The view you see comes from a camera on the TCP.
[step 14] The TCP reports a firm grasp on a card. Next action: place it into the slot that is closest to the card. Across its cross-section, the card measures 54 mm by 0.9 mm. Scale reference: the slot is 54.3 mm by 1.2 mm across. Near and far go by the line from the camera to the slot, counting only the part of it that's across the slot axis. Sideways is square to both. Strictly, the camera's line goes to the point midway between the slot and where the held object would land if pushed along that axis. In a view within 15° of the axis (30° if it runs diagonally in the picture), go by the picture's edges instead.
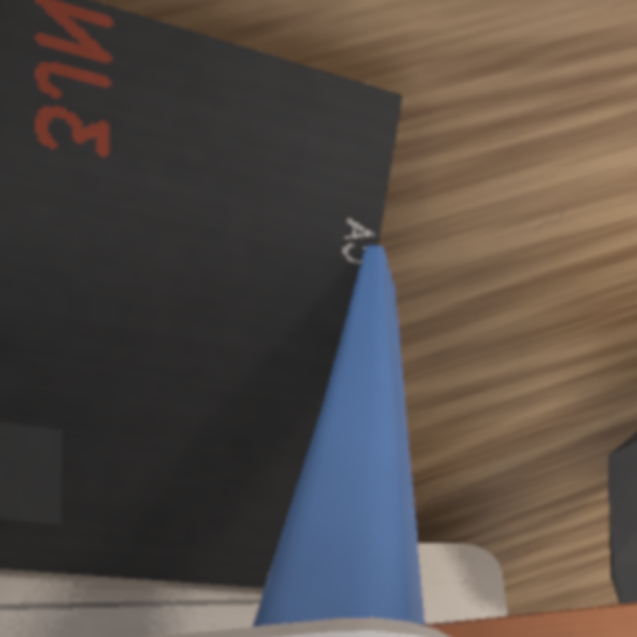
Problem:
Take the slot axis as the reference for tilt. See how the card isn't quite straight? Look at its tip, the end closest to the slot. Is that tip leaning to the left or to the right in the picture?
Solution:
Left

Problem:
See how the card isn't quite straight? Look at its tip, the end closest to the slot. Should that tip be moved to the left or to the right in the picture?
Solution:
Right

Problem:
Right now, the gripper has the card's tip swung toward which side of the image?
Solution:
Left

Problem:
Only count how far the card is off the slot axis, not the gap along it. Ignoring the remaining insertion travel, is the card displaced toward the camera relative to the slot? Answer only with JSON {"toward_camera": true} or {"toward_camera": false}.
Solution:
{"toward_camera": false}

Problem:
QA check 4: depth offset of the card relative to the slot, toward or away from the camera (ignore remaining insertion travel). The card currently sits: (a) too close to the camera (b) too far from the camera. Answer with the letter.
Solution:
b

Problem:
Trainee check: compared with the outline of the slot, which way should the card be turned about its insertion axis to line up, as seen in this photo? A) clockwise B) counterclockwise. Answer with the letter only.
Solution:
B

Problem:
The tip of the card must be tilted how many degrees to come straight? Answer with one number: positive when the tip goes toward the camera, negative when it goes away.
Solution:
-13°

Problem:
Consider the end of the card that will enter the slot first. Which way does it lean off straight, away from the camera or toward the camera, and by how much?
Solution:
Toward the camera, 13°

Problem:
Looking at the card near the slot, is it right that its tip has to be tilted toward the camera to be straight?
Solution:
No
